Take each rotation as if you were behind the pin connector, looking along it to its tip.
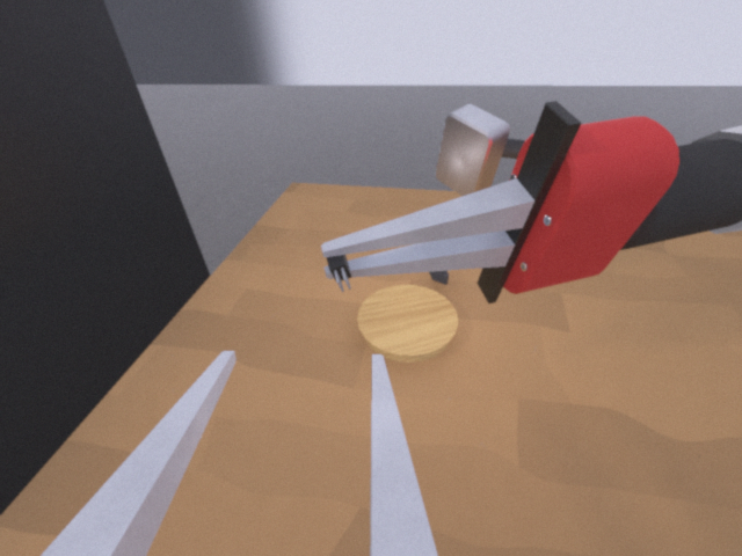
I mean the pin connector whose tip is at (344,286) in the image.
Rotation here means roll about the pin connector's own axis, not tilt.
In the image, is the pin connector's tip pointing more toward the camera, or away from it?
toward
